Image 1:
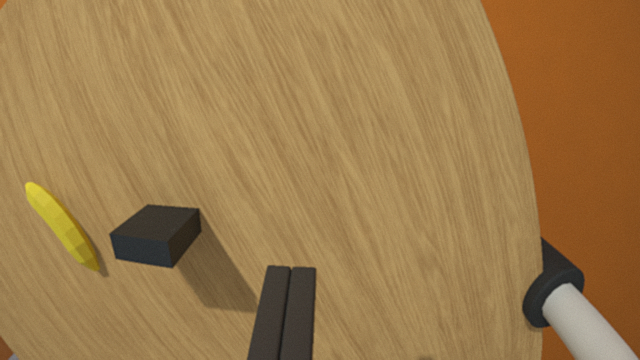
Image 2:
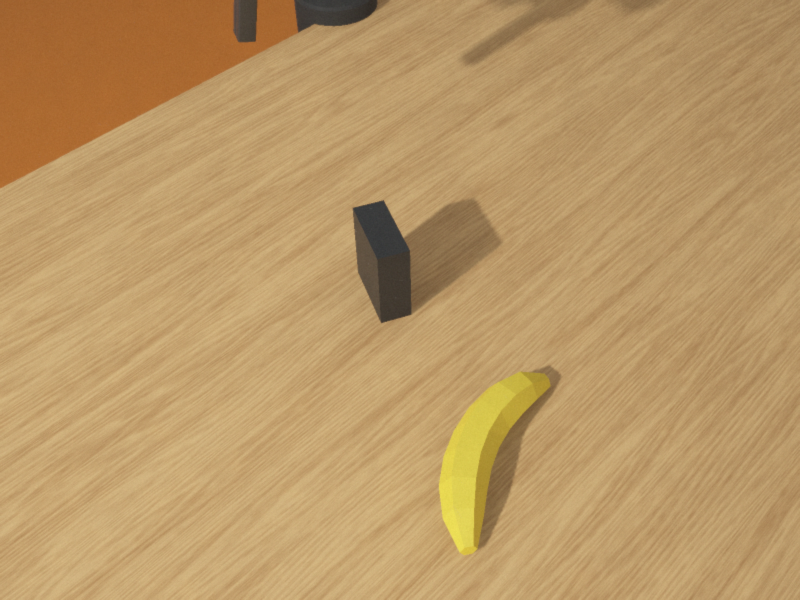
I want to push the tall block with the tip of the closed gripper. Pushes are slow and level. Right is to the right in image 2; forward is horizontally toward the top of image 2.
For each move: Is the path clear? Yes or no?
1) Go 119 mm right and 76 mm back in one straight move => Yes
